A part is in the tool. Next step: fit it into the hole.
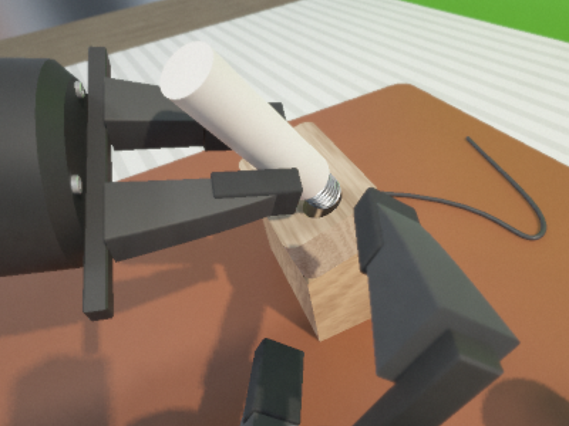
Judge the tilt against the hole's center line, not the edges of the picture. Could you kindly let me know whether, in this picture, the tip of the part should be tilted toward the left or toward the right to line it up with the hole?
The tip should be tilted toward the left.
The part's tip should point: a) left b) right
a
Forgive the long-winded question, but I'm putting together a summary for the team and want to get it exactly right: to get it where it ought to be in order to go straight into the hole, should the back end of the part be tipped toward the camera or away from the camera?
Away
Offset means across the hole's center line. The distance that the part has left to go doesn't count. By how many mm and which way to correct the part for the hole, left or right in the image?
3.6 mm left
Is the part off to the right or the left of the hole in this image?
The right
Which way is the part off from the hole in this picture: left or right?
right
